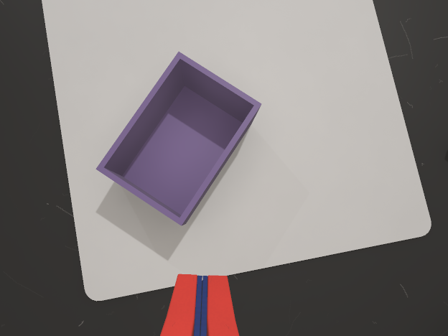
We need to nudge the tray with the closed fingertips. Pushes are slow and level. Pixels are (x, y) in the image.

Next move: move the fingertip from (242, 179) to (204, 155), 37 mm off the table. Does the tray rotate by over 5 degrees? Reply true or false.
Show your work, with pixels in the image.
In the image, it goes mostly left.
The center of mass is at (183, 145). Projected to the push's height, it's at (181, 140).
The push's line passes through the center of mass.
Pushing left, through the center of mass, slides it with almost no turn.
Answer: false
